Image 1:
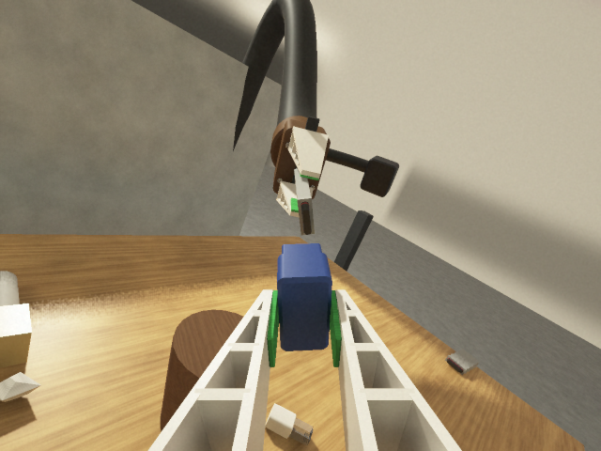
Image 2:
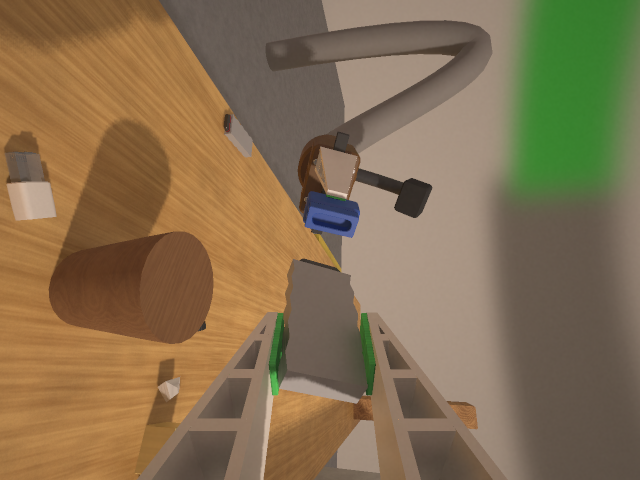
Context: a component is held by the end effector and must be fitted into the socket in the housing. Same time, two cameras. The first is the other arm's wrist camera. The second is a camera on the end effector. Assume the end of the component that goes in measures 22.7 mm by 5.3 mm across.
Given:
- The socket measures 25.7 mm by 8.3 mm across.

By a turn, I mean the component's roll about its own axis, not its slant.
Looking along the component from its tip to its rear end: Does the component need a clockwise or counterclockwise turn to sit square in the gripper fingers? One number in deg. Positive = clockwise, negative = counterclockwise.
+20

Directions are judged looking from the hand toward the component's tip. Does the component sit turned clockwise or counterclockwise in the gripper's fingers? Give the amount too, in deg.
Clockwise, 20°

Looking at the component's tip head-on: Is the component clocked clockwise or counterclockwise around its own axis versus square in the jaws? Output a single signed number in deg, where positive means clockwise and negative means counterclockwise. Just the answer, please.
-20

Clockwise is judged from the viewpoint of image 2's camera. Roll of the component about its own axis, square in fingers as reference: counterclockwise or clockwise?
Clockwise

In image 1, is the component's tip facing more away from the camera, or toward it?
Toward
